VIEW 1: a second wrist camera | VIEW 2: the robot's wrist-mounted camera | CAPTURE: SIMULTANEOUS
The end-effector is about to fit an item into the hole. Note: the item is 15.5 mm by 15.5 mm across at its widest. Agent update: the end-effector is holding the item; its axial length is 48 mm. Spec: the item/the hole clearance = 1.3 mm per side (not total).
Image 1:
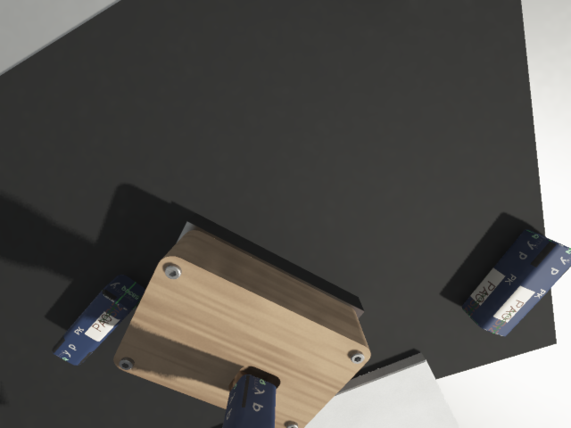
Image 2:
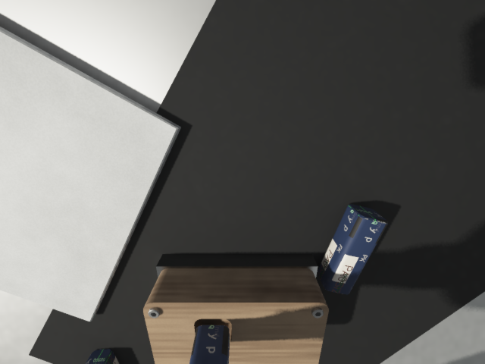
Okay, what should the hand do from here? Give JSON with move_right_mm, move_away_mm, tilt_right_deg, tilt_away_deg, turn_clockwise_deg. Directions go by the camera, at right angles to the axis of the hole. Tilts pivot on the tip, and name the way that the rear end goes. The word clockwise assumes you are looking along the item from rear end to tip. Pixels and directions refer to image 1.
{"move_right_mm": 0.4, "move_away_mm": -0.2, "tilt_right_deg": 0, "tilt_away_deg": 0, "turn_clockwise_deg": 0}
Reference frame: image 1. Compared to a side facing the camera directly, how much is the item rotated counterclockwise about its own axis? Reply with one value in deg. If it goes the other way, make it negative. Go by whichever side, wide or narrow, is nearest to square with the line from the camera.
-23
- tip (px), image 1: (252, 389)
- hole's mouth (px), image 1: (254, 384)
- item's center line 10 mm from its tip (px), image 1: (249, 417)
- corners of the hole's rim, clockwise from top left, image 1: (245, 362), (284, 379), (263, 405), (225, 390)
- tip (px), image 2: (213, 335)
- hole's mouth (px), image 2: (213, 331)
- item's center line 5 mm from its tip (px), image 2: (212, 346)
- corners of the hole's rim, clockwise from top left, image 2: (193, 318), (231, 318), (232, 344), (196, 344)
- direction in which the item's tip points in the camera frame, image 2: [0.00, -0.34, 0.94]
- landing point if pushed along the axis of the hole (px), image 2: (213, 331)
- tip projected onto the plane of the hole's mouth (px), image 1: (253, 385)
